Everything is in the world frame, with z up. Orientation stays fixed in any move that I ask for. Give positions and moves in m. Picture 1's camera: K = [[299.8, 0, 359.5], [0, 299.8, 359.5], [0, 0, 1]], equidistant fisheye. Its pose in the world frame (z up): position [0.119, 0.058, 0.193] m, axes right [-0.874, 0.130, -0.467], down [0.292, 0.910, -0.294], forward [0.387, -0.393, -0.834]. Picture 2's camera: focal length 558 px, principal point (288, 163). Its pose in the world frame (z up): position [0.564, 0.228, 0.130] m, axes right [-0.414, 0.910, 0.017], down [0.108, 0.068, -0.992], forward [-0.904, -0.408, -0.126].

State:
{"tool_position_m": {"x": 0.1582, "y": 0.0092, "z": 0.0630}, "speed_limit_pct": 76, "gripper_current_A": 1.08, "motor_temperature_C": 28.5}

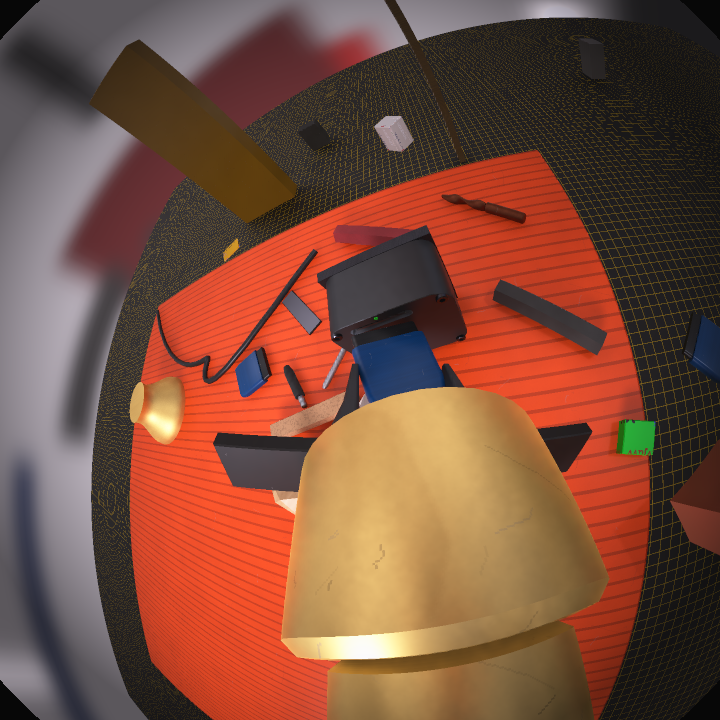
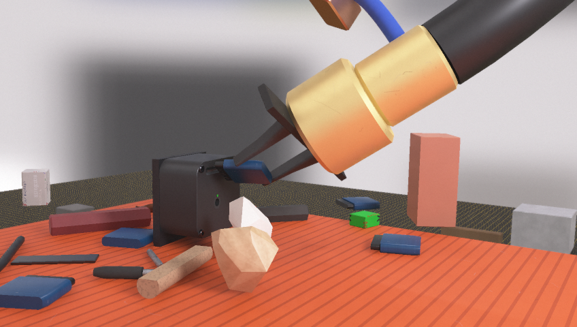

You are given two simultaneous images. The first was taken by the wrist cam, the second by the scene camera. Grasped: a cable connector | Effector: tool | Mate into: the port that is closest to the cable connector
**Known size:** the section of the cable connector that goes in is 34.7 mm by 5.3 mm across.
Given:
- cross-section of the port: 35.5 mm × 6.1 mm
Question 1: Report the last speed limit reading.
76%
